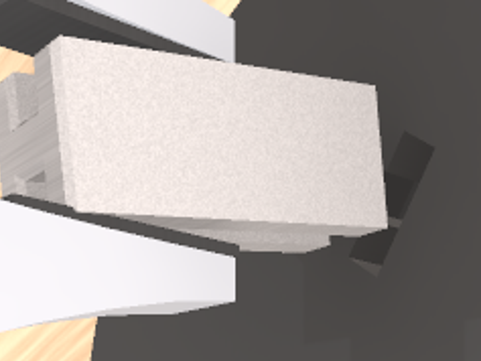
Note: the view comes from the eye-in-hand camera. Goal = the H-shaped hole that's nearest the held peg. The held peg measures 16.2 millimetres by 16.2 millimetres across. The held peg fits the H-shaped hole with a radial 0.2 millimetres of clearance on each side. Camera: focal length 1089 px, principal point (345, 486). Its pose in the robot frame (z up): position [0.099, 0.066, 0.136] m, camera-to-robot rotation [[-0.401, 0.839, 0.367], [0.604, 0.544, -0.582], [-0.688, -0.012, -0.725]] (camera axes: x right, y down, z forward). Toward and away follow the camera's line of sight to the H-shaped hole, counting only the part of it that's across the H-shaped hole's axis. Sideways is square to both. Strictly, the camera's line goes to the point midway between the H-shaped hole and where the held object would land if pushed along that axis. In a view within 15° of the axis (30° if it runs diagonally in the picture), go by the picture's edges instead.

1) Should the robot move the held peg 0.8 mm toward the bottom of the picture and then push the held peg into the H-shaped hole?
Not yet. Tilt the held peg's rear end 9.4 degrees toward the top of the picture and 4.5 degrees nearer to the camera, pivoting on its leading end. Twist it 33.9 degrees clockwise, as seen from its rear end. Then make that move, and push it straight in.
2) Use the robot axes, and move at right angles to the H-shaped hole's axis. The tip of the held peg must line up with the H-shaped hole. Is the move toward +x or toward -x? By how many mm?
0.8 mm +x
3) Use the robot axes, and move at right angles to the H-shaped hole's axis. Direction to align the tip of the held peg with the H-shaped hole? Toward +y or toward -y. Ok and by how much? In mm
0.0 mm
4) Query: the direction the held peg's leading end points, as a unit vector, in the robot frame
[-0.17, 0.05, -0.98]
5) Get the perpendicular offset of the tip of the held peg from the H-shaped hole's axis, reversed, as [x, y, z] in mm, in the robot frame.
[0.8, 0.0, 0.0]
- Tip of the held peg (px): (342, 173)
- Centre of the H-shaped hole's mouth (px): (362, 187)
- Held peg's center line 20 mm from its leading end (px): (201, 161)
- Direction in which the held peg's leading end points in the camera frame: [0.78, -0.11, 0.62]
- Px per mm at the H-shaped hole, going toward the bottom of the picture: 8.3
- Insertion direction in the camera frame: [0.69, 0.01, 0.73]
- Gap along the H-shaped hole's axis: 4.1 mm
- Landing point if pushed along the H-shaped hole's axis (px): (365, 181)
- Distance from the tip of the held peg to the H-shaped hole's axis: 0.8 mm
